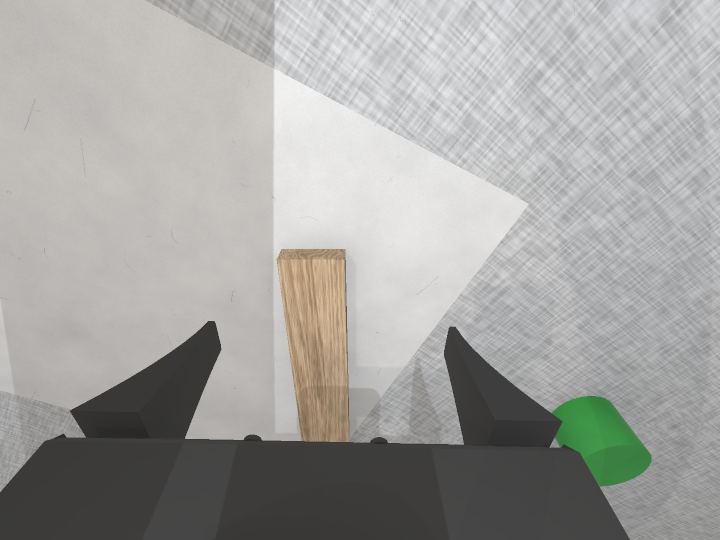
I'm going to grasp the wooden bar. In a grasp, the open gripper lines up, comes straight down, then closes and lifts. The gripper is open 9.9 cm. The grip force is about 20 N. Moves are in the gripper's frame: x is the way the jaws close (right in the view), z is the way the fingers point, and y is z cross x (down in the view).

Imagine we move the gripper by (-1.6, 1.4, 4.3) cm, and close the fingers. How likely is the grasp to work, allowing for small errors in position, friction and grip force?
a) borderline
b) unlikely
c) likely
b
